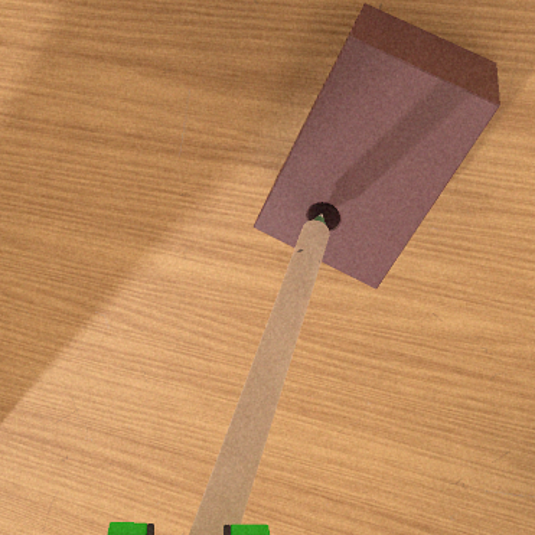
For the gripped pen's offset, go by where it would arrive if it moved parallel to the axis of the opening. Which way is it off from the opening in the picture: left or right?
Left
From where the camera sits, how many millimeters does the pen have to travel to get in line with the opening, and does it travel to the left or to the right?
0.8 mm, to the right
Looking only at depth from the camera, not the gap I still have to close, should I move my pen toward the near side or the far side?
Toward the far side.
